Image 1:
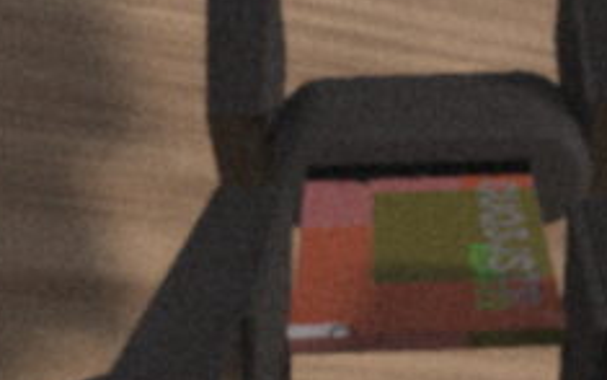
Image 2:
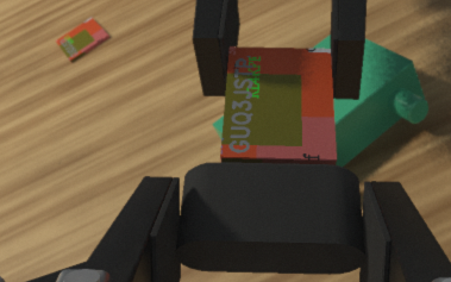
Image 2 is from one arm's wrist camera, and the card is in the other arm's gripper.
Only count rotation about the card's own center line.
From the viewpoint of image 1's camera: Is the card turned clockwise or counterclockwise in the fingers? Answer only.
counterclockwise
